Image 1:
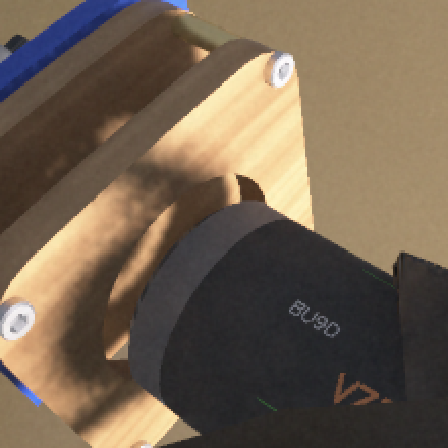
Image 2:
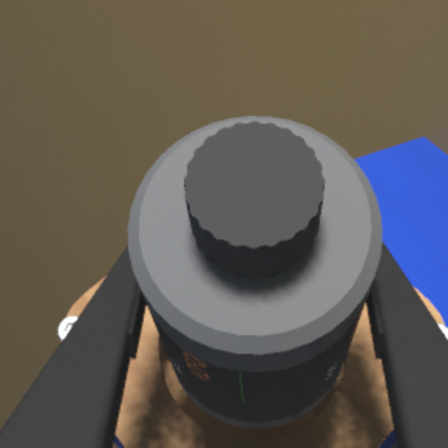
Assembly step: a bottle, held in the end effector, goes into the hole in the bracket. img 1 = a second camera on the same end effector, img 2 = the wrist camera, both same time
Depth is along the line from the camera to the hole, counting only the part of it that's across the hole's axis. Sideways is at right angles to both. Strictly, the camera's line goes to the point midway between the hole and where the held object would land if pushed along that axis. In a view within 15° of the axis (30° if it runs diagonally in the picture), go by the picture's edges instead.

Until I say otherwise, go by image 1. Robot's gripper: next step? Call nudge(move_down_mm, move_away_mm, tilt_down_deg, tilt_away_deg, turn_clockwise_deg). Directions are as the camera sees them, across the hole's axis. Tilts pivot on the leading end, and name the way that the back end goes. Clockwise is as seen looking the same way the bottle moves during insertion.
nudge(-0.8, -0.6, 0, 0, 0)
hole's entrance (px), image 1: x=192, y=282
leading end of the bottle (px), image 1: x=201, y=294
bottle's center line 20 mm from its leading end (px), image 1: x=289, y=353
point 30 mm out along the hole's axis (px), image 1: x=327, y=371
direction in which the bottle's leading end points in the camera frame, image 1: [-0.83, -0.41, 0.38]
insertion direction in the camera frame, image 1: [-0.83, -0.41, 0.38]
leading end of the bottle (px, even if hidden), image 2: x=257, y=332
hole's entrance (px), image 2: x=253, y=336
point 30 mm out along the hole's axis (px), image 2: x=251, y=291
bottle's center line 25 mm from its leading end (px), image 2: x=256, y=295
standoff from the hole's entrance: 0.0027 m
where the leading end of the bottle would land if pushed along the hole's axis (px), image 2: x=257, y=336
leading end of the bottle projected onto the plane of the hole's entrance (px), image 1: x=191, y=286
